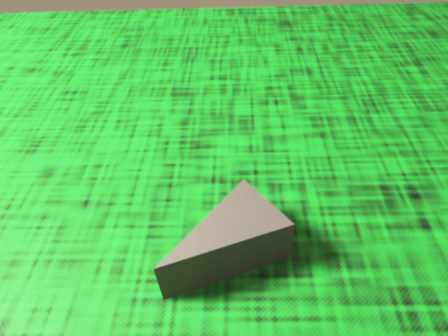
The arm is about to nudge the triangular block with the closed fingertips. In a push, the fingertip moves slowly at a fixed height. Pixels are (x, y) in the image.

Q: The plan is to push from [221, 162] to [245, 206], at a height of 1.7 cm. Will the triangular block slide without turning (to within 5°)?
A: No
